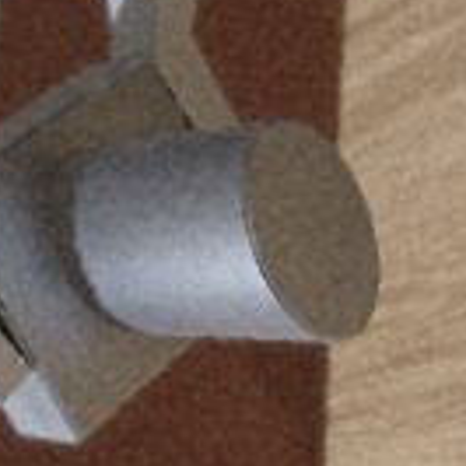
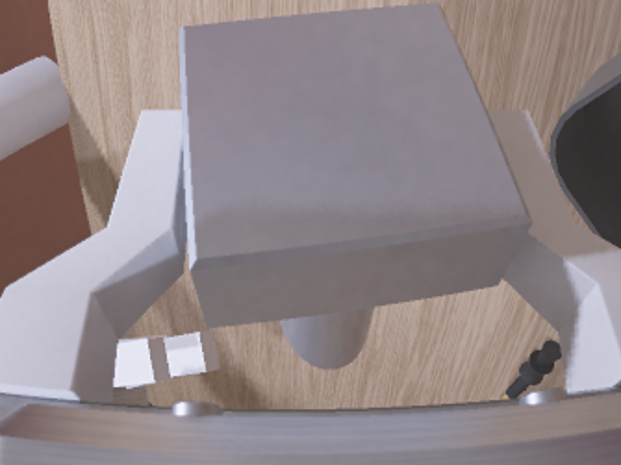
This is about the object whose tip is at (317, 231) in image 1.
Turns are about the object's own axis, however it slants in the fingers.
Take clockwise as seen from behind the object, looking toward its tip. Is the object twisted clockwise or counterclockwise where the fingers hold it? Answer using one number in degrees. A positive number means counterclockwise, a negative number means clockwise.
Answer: 8
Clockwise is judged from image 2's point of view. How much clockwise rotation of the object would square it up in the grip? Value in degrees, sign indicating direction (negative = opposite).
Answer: 8
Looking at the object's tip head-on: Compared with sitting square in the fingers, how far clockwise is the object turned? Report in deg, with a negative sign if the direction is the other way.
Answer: 8
